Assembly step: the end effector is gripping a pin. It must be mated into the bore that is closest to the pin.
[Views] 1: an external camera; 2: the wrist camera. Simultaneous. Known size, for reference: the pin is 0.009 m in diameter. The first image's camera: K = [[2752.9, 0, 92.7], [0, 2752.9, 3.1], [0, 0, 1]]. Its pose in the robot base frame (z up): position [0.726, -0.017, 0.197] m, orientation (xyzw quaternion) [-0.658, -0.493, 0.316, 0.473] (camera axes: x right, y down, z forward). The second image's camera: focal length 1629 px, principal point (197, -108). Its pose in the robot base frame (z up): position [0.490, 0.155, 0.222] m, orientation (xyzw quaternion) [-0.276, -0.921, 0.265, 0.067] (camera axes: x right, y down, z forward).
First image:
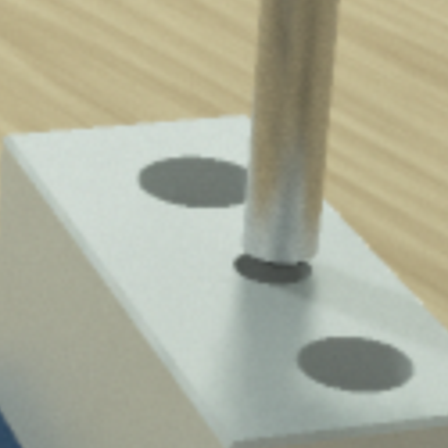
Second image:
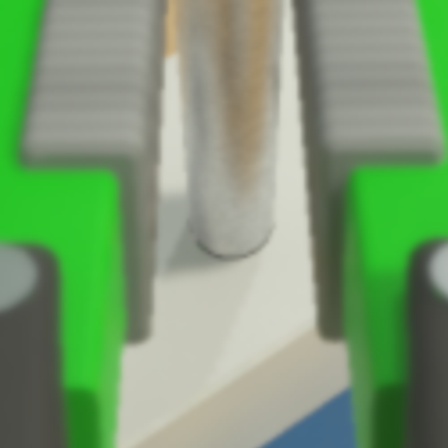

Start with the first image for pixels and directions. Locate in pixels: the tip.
(279, 253)
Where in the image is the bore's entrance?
(272, 266)
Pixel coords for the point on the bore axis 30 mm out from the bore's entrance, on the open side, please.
(291, 30)
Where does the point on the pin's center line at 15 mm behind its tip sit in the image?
(288, 137)
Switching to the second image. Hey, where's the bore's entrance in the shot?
(231, 218)
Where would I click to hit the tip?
(231, 218)
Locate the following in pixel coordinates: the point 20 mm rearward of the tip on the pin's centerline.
(230, 143)
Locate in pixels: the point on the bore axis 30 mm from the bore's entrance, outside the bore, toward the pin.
(229, 101)
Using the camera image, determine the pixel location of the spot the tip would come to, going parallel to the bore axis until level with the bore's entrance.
(231, 224)
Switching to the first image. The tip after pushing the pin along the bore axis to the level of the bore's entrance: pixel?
(278, 267)
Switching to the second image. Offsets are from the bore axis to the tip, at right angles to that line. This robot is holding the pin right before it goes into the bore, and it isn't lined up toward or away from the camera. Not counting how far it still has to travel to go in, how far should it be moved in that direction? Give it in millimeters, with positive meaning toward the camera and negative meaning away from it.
-0.7 mm
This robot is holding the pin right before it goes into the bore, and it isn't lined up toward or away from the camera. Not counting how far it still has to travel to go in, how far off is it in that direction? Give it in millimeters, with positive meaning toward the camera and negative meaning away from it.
+0.7 mm
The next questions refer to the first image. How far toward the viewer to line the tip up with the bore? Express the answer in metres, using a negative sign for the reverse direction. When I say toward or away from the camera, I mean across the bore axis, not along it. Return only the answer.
-0.0001
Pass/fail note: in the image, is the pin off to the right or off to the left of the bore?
Off to the right
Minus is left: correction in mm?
-0.7 mm
